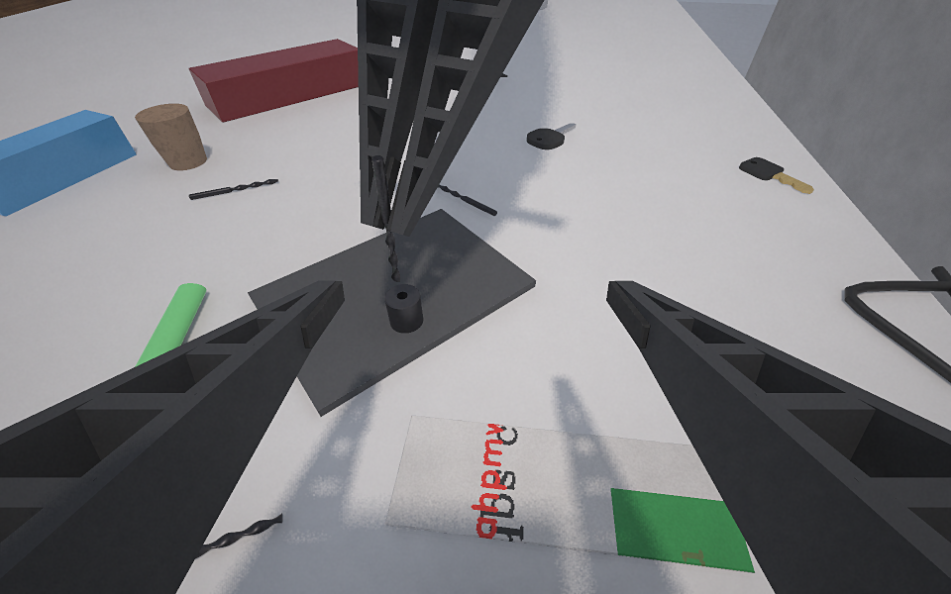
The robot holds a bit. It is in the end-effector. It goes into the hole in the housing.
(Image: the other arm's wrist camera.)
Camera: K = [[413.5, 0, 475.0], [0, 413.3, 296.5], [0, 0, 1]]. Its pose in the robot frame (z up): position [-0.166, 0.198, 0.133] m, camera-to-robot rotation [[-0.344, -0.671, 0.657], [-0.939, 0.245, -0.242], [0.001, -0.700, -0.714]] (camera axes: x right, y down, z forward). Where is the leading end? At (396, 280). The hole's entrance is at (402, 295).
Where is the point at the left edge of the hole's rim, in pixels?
(396, 296)
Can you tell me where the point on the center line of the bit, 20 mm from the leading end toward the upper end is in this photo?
(389, 238)
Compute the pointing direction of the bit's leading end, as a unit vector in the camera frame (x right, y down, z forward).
[-0.04, 0.67, 0.74]
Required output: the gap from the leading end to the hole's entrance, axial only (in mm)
10.2
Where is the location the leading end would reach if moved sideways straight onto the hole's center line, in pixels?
(398, 276)
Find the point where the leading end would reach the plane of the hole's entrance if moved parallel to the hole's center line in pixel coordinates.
(399, 299)
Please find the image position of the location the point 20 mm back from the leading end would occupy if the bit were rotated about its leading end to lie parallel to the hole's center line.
(388, 236)
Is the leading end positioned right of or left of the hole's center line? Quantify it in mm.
1.2 mm left
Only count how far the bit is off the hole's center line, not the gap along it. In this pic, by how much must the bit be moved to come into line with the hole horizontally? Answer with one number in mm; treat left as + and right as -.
-1.2 mm
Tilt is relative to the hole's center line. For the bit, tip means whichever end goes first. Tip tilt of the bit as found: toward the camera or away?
As found, the tip is tilted 3° away from the camera.
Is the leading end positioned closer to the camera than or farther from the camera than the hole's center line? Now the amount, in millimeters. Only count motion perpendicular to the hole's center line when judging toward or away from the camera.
1.9 mm closer
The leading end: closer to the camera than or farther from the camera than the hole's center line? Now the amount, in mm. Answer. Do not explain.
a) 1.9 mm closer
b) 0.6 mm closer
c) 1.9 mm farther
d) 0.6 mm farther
a
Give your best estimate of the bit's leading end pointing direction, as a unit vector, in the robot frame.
[0.05, 0.02, -1.00]
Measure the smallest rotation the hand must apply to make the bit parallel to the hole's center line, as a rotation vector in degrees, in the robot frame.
[-1, 3, 0]
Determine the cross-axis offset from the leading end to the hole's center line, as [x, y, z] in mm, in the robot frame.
[1.8, -1.4, 0.0]
